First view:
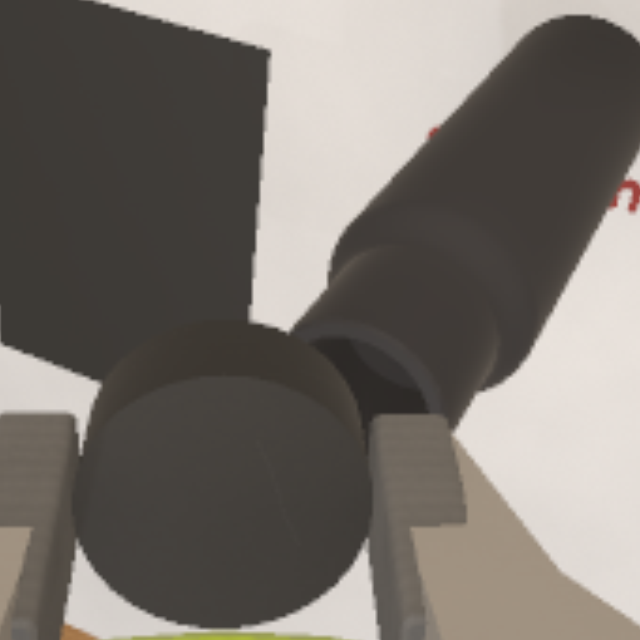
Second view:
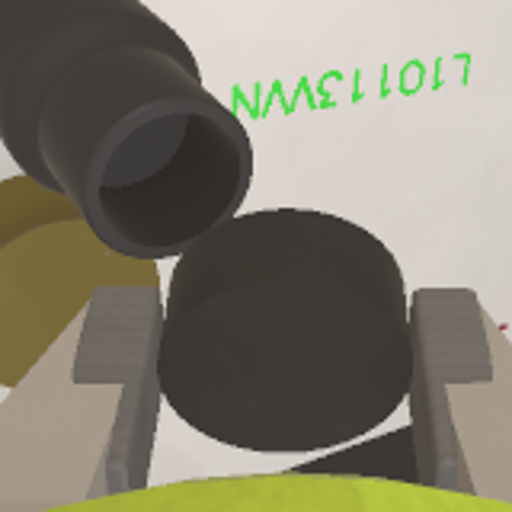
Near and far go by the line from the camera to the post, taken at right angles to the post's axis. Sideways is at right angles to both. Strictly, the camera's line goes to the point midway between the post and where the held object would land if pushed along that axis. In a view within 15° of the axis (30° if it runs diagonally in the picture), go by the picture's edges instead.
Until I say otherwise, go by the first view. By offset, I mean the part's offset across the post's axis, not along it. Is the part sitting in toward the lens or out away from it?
in
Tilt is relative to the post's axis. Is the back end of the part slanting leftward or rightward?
It slants rightward.
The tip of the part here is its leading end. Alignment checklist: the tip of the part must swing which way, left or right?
right
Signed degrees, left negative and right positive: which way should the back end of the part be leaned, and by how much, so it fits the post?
-20.3°
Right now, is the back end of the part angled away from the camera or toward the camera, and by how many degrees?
Toward the camera, 22.0 degrees
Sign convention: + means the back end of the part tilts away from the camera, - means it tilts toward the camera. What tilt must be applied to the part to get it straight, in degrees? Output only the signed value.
+22.0
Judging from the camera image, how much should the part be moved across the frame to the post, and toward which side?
9 mm toward the right
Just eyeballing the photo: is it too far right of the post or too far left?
It's too far left.
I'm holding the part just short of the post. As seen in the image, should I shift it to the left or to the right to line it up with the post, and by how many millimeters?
To the right, 9 mm
